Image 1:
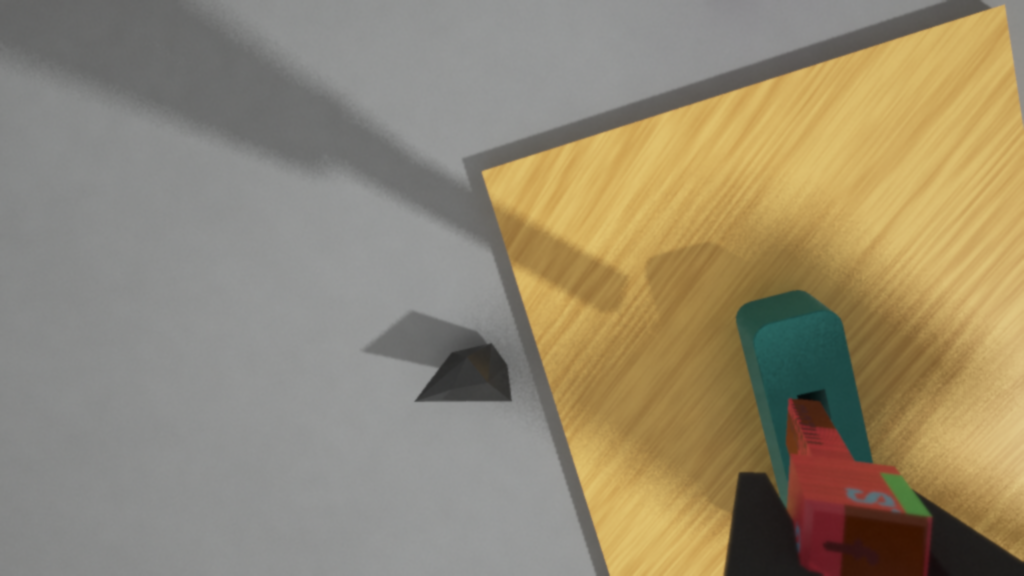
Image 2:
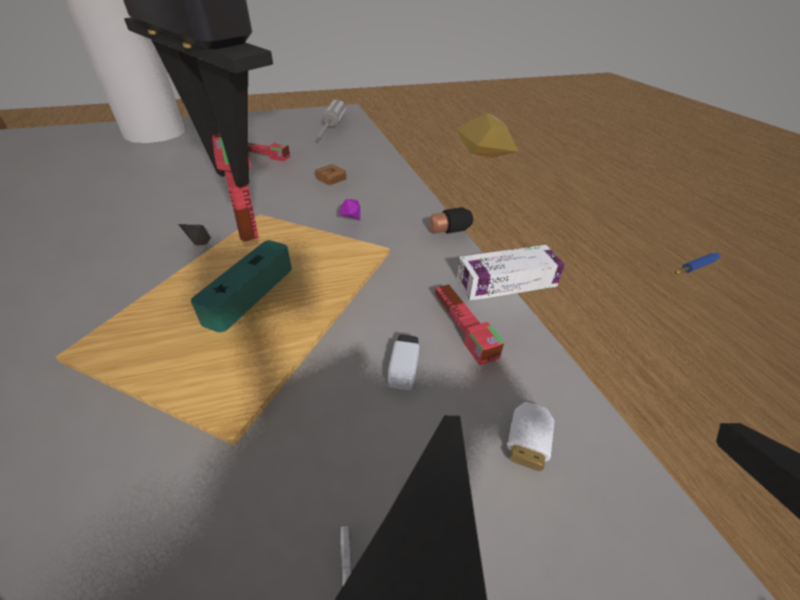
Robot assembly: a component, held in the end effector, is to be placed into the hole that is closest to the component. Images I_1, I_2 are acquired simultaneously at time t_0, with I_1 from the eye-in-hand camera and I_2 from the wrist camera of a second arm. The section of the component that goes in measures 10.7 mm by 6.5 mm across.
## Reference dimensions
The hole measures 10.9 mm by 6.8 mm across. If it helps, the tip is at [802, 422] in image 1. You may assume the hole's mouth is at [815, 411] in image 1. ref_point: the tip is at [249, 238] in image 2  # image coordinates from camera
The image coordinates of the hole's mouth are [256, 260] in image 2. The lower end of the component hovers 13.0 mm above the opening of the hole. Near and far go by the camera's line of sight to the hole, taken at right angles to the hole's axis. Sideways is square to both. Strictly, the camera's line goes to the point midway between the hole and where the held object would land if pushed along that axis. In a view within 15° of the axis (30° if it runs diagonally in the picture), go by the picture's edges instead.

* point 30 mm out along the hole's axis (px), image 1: [864, 473]
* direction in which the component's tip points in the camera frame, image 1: [0.31, -0.08, 0.95]
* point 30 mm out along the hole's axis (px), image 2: [246, 222]
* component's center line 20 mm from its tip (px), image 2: [243, 210]
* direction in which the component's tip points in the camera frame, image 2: [0.03, 0.88, 0.47]
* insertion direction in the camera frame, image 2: [-0.02, 0.75, 0.66]
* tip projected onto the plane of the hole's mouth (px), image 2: [253, 254]
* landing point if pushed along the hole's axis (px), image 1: [786, 399]
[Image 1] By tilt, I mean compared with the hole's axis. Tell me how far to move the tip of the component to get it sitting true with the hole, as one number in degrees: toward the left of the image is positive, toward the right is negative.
11.0°
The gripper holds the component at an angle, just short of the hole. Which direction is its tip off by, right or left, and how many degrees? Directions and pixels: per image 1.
Right, 11.0 degrees
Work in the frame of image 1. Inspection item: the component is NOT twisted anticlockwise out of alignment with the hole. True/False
True
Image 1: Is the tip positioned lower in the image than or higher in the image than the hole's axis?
higher
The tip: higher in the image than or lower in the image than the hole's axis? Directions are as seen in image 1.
higher
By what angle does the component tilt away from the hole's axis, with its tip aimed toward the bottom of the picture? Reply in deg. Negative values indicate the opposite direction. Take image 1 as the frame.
8.4
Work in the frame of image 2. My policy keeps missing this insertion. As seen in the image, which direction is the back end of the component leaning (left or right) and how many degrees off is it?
Right, 2.8 degrees
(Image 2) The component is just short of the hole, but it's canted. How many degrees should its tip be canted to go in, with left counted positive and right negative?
-2.8°
